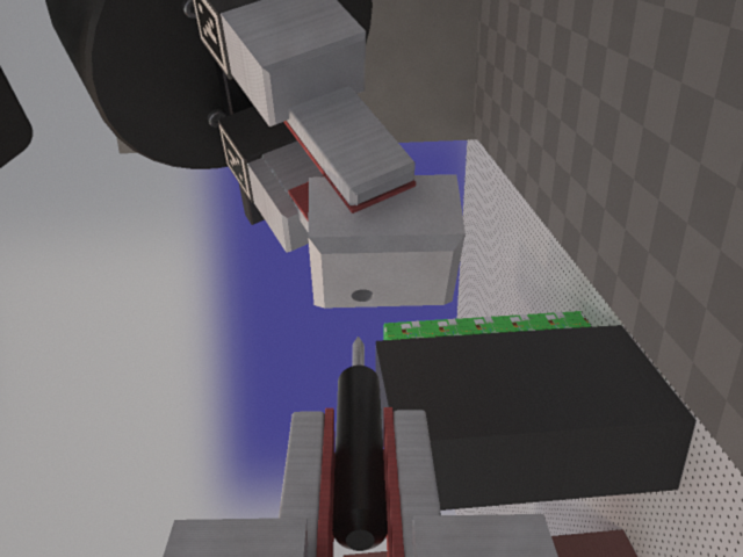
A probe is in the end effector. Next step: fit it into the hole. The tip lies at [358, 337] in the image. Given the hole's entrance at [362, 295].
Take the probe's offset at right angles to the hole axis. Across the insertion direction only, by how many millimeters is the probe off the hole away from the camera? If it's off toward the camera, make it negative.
+2.6 mm

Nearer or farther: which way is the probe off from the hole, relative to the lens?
Farther

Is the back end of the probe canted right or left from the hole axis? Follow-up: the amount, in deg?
left, 1 degree

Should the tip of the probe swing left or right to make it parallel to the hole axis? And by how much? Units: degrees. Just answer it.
left, 1 degree

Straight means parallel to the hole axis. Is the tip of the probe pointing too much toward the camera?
No

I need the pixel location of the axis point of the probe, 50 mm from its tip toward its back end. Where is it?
[359, 515]

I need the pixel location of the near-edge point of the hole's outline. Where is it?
[362, 289]

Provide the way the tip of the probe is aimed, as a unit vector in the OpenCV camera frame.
[-0.02, -0.42, 0.91]

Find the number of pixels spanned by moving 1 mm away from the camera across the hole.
2.7

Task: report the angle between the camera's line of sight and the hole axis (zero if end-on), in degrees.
56 degrees

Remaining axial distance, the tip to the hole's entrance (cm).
0.82 cm

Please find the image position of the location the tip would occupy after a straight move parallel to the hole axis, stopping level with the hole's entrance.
[357, 302]
